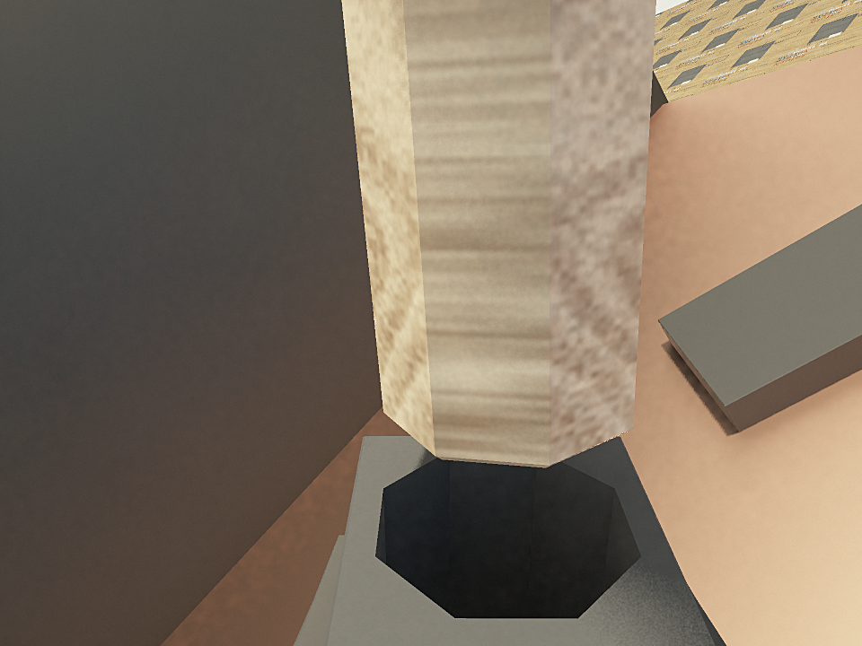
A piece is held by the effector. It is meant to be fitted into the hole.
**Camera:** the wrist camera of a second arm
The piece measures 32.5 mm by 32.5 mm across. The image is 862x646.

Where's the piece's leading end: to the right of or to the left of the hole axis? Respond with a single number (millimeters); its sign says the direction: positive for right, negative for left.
0.1

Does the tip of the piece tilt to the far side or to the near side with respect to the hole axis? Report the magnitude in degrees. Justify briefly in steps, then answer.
If it were straight, the piece would be seen about 60° from end-on
It's seen about 61° from end-on
Its tail end leans 61 - 60 = 1° to the far side, so its tip points to the near side
Final answer: near side, 1 deg

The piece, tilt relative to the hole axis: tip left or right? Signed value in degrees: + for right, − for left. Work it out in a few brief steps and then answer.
Tip at (509, 403)
30 mm back along its center line: (505, 187)
If it were straight, that would be at (520, 188)
The difference has a component of 15.4 px left
At about 8.22 px/mm, that's 15.4 / 8.22 = 1.9 mm
Its tail end leans asin(1.9 / 30) = 4° that way, so its tip points right
Final answer: 4

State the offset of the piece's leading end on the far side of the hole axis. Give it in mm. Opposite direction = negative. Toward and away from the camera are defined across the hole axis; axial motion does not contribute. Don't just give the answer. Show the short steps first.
Tip at (509, 403), hole at (503, 520)
Gap along the axis ≈ 12.5 mm
Pushed straight in, it lands at (506, 477)
Its miss has a component of 42.2 px to the far side
Scale that way ≈ 4.47 px/mm
Offset = 42.2 / 4.47 = 9.4 mm
Final answer: 9.4
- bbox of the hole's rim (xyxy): [376, 450, 636, 618]
